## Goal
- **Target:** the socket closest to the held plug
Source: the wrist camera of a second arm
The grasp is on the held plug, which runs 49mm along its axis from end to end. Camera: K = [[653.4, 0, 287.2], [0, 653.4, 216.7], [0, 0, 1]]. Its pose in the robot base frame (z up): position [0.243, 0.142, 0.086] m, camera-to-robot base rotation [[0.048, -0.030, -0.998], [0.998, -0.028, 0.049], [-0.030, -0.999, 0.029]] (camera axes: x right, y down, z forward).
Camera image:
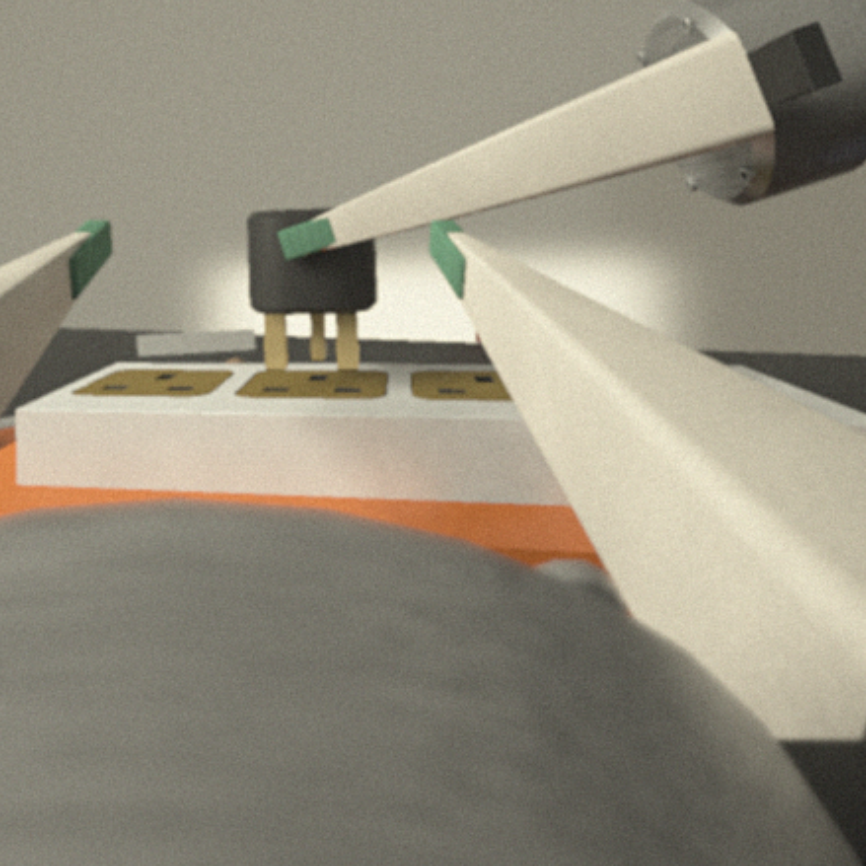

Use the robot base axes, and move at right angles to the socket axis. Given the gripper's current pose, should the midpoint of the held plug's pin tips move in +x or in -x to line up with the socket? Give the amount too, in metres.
Hard to tell from this view: somewhere between 0.0050 m -x and 0.0070 m +x. A closer look or another angle would help.

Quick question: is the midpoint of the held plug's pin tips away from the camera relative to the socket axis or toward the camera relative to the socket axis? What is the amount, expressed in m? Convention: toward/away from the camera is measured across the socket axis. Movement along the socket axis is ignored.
Hard to tell from this view: probably between 0.0050 m toward and 0.0070 m away. A closer look or another angle would help.

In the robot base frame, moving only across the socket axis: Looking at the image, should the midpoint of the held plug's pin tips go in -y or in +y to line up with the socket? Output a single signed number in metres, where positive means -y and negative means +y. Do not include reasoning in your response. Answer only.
0.0004

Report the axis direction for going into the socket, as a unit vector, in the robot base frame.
[0.00, 0.00, -1.00]

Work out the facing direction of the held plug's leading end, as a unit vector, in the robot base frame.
[0.00, 0.00, -1.00]

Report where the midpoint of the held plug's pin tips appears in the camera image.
(316, 363)

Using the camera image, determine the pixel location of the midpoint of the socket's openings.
(315, 382)

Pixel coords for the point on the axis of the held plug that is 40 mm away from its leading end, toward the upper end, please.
(312, 237)

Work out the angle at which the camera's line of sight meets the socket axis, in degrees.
77°

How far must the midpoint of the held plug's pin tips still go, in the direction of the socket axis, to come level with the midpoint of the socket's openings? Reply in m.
0.0062 m

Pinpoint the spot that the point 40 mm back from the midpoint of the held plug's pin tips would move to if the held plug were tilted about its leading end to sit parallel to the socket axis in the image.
(312, 237)

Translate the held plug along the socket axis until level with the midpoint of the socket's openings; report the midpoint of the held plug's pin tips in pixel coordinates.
(316, 382)
